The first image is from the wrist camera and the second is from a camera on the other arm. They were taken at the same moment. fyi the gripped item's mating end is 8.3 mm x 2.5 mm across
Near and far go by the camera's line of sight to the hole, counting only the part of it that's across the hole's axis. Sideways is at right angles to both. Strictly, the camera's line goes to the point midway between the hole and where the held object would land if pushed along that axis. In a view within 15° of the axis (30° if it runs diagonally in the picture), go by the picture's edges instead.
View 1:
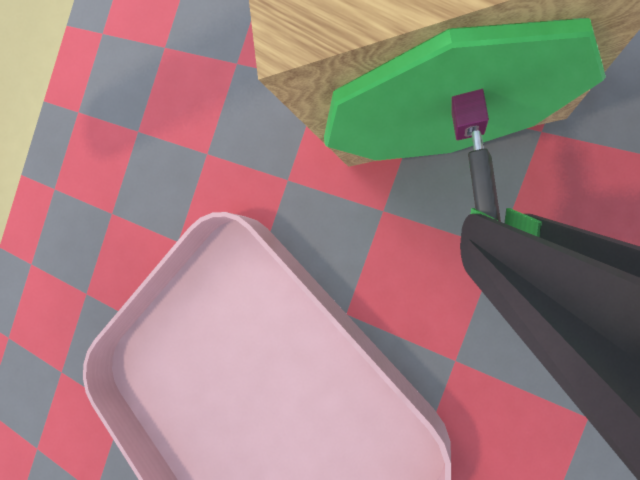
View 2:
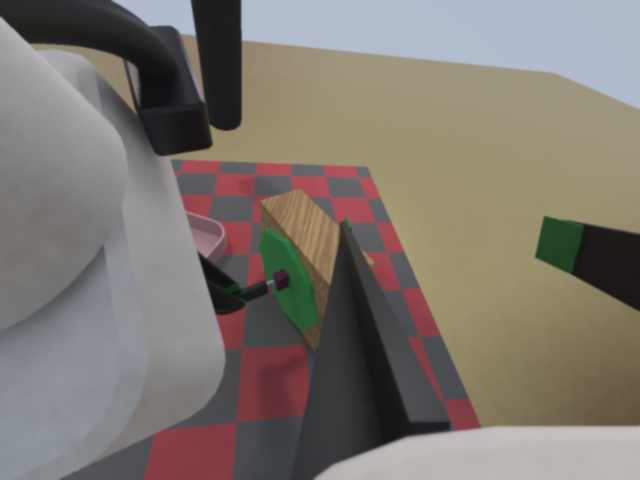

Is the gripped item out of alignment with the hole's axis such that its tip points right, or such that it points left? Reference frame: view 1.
right
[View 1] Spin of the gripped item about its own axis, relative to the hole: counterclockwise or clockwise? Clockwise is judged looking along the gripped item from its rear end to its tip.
counterclockwise
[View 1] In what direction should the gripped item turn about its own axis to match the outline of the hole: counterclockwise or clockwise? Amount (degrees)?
clockwise, 12°
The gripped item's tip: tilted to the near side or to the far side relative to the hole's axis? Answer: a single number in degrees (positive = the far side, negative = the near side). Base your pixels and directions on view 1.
2
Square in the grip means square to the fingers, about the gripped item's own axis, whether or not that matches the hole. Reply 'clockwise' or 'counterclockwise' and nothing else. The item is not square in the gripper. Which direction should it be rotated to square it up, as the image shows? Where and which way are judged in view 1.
clockwise
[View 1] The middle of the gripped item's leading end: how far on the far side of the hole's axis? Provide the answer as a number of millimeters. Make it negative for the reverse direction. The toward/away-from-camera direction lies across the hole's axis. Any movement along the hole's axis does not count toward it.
-1.5
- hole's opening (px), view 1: (471, 131)
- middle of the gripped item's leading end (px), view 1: (476, 134)
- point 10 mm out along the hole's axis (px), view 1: (476, 159)
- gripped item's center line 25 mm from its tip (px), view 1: (487, 206)
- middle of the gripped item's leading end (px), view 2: (274, 283)
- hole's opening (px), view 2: (275, 282)
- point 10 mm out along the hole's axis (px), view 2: (264, 287)
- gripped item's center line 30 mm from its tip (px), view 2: (239, 297)
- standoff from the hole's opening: 1.9 mm
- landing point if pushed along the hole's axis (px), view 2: (276, 282)
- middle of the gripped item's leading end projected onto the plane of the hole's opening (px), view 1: (475, 128)
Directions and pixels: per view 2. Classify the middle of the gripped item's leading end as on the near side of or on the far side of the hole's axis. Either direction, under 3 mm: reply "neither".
neither
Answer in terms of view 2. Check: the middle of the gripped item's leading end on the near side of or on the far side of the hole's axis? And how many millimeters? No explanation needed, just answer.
near side, 2.1 mm
